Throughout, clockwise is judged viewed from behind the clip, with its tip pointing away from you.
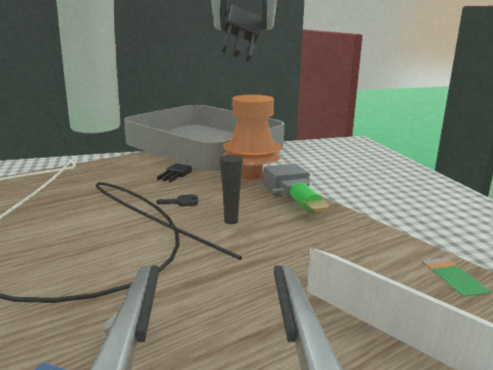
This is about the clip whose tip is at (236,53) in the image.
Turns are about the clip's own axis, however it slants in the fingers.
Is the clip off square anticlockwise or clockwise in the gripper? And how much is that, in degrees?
Anticlockwise, 24°
